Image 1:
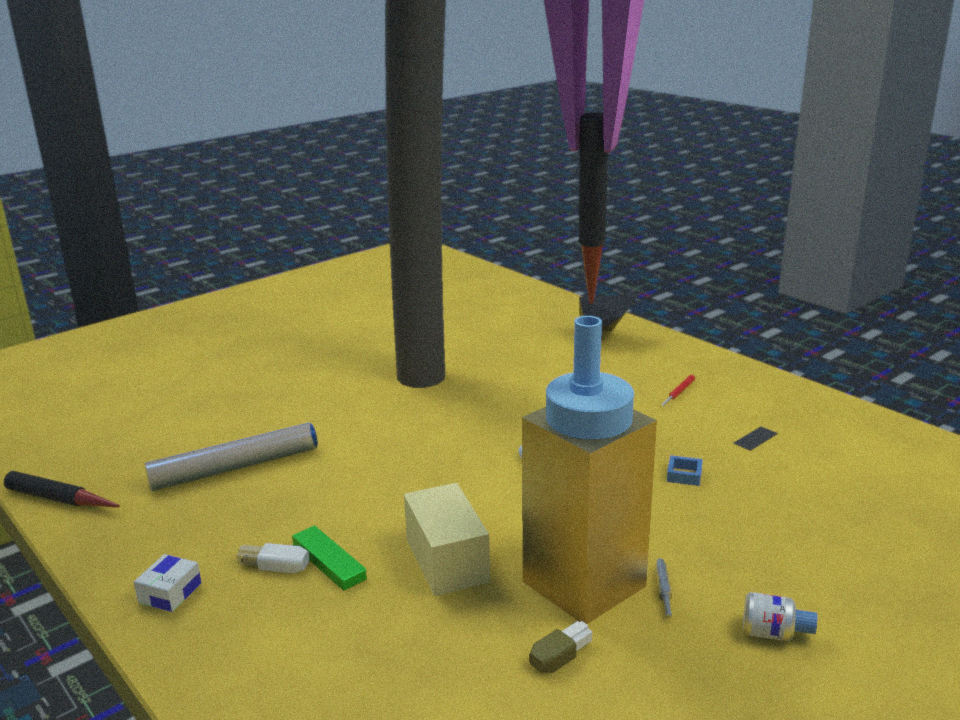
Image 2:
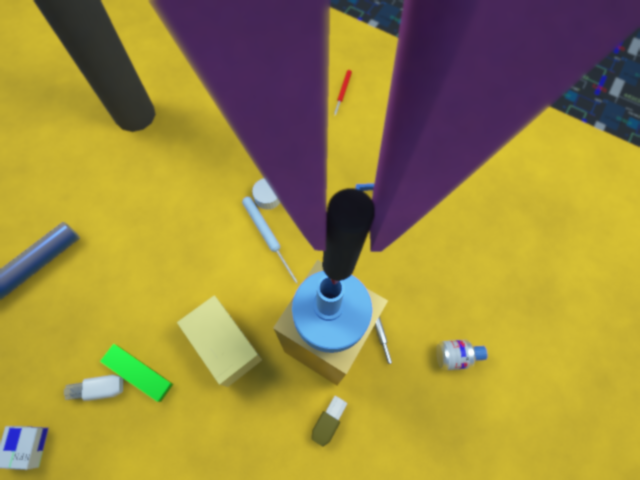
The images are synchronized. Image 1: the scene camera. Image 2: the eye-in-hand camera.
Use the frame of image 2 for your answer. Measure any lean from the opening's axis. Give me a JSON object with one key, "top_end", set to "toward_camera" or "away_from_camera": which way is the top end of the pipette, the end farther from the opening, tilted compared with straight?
{"top_end": "toward_camera"}
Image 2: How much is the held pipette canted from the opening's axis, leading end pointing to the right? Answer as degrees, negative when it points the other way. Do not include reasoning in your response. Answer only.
-1
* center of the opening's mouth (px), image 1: [588, 321]
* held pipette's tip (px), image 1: [591, 302]
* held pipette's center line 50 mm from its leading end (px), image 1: [592, 214]
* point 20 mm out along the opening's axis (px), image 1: [589, 286]
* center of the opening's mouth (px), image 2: [330, 287]
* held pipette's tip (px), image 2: [334, 282]
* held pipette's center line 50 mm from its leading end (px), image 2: [340, 255]
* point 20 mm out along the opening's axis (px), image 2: [332, 276]
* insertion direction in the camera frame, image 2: [-0.01, 0.37, 0.93]
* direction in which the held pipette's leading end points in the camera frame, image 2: [-0.02, 0.30, 0.96]
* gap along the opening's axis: 11 mm
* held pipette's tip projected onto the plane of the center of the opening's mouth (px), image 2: [333, 287]
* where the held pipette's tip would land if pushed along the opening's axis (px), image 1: [590, 321]
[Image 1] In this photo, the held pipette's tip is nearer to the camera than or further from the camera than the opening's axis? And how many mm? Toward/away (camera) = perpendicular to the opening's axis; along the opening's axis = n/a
0 mm
